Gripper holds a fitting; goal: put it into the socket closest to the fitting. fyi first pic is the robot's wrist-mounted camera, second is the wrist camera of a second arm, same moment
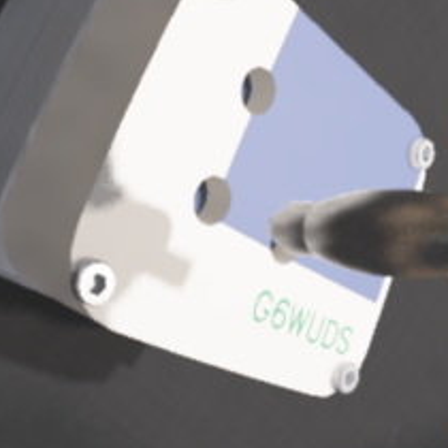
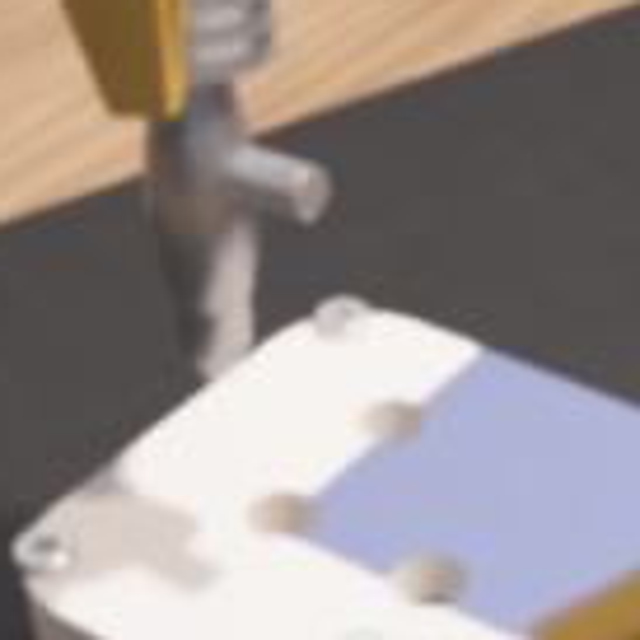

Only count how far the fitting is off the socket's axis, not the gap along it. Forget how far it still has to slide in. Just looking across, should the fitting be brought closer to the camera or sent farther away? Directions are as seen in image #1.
farther away
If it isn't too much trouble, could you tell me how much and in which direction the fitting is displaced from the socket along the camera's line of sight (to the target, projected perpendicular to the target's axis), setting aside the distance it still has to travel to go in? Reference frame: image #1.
4.4 mm toward the camera
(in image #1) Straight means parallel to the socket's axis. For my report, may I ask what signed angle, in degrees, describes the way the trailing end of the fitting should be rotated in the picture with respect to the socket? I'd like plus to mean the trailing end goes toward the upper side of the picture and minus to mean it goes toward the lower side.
-7.6°
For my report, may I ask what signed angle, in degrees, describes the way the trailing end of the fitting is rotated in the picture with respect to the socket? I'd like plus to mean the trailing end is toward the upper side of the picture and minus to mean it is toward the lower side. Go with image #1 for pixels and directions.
+7.6°
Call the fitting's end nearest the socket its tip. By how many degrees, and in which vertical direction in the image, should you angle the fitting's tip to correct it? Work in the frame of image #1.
7.6° up
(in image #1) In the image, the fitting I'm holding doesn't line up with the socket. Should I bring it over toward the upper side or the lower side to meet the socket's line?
upper
